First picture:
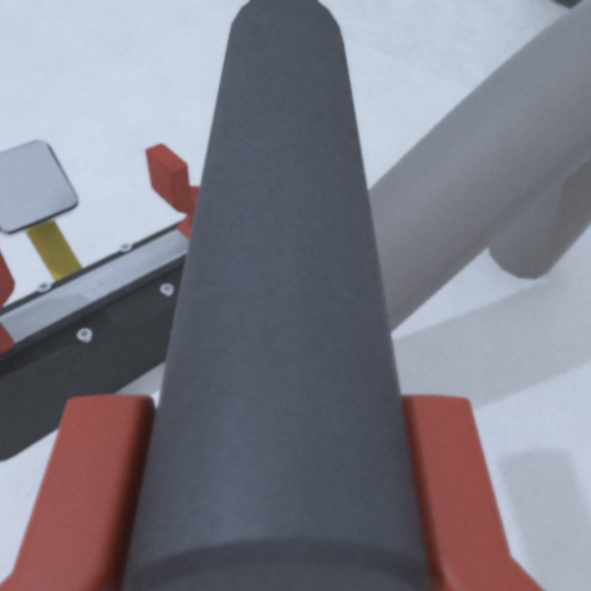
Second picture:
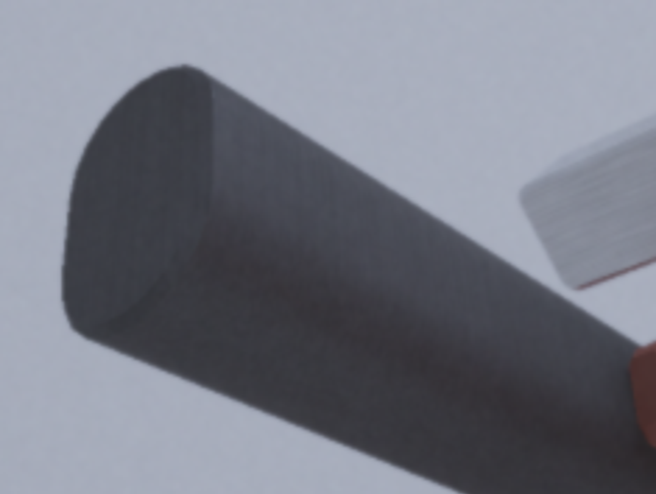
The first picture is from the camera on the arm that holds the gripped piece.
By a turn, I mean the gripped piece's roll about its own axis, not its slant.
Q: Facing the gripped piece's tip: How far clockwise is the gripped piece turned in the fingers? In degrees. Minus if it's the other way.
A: -6

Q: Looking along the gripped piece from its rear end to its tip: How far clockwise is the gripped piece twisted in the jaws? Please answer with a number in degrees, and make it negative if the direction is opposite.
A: 6

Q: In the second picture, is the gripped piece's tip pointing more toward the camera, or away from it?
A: Toward

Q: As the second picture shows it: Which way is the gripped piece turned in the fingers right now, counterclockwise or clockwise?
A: Counterclockwise
